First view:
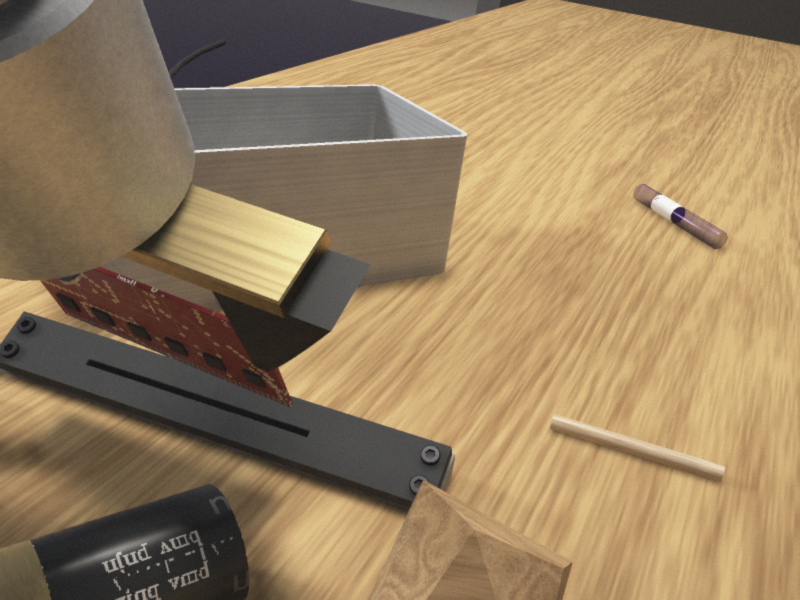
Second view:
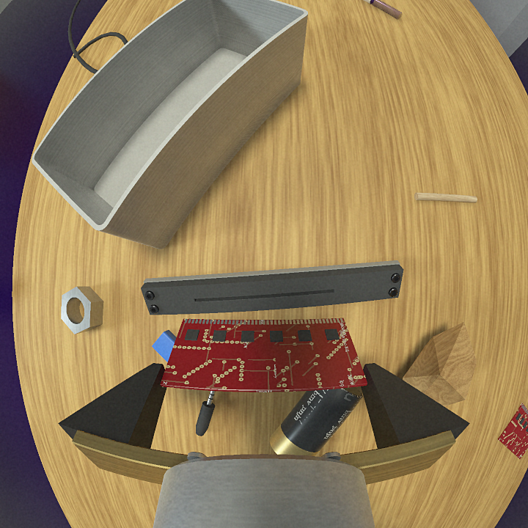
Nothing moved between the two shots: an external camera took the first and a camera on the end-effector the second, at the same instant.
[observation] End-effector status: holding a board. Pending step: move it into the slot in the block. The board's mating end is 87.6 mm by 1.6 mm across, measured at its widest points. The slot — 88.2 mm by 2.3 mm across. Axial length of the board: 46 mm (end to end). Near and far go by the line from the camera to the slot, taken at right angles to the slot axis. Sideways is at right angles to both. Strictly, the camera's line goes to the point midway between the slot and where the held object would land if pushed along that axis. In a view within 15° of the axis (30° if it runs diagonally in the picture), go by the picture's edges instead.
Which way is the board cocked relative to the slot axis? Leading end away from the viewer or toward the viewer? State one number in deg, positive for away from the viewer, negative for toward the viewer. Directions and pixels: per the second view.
-1

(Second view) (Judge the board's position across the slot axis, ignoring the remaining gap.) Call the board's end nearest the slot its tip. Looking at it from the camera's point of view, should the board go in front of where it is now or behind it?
behind

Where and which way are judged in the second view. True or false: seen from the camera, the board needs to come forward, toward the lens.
False

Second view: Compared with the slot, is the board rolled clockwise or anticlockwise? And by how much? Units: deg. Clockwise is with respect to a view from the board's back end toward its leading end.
Clockwise, 5°

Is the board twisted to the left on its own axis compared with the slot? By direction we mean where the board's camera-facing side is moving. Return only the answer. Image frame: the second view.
No
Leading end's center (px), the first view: [174, 357]
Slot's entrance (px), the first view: [193, 396]
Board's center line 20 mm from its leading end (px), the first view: [155, 326]
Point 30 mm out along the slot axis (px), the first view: [168, 354]
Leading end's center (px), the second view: [263, 320]
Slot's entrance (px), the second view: [263, 296]
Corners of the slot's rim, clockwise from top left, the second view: [196, 299], [331, 289], [331, 292], [197, 302]
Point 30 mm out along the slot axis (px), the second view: [263, 328]
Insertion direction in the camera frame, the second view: [0.00, -0.44, 0.90]
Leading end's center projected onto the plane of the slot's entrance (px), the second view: [263, 294]
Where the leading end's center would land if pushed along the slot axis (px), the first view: [195, 393]

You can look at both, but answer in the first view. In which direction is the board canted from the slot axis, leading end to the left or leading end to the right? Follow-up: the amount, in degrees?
Right, 1°

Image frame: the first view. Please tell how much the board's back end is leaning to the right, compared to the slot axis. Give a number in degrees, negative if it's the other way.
-1
